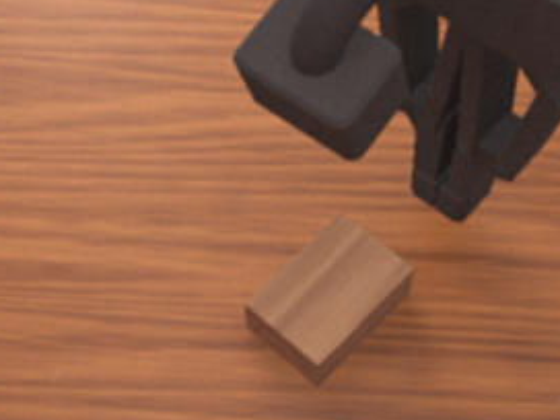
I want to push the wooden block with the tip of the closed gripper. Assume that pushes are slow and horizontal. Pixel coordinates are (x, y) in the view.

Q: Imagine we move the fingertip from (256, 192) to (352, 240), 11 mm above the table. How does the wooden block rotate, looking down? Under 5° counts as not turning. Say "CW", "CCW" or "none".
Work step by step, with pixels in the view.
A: In the view, it goes mostly right.
The center of mass is at (329, 298).
The push's line passes above the center of mass.
Pushing right, above the center of mass, turns it clockwise.
Answer: CW
